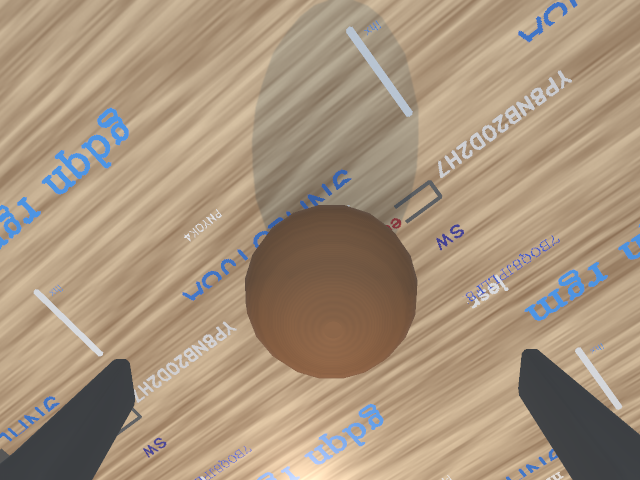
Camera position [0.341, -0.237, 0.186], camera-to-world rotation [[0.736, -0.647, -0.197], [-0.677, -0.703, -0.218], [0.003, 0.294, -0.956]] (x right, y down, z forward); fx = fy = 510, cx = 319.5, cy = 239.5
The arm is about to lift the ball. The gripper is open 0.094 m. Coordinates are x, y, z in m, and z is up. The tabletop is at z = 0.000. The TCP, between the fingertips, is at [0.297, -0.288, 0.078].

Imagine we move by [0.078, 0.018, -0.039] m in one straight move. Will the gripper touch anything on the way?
No.

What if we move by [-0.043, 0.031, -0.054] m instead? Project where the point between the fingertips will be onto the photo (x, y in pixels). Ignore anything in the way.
[171, 308]

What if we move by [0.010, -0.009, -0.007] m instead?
[377, 360]

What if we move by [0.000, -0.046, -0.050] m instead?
[410, 382]

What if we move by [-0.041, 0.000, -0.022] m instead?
[225, 417]

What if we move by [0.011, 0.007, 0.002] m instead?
[340, 331]

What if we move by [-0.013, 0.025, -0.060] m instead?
[246, 258]

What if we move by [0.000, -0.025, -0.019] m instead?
[383, 395]

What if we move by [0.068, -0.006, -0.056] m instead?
[491, 167]
